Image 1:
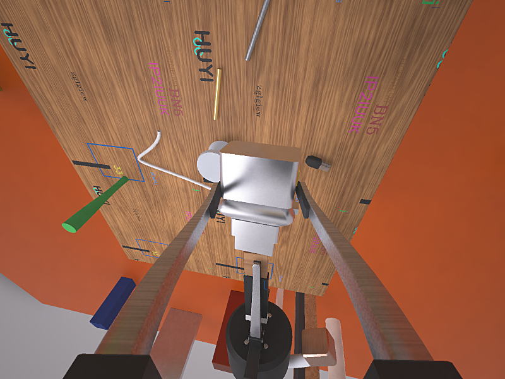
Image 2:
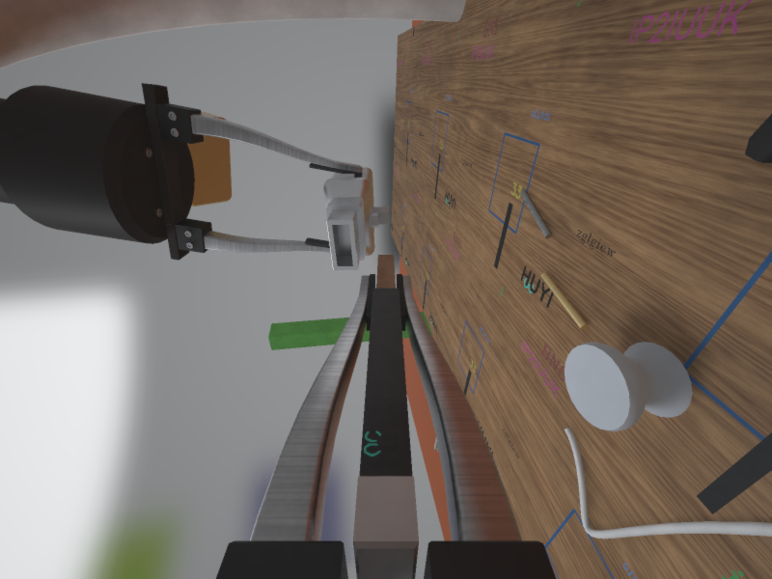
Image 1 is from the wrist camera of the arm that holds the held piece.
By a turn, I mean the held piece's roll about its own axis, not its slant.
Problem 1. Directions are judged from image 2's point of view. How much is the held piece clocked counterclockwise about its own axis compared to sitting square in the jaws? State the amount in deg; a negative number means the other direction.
12
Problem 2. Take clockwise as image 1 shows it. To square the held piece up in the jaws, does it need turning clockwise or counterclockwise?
counterclockwise
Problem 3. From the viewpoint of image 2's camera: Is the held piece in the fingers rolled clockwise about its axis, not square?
no
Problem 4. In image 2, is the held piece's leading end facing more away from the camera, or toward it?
toward
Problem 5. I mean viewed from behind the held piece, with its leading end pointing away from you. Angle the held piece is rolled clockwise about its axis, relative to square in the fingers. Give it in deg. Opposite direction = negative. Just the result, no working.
12
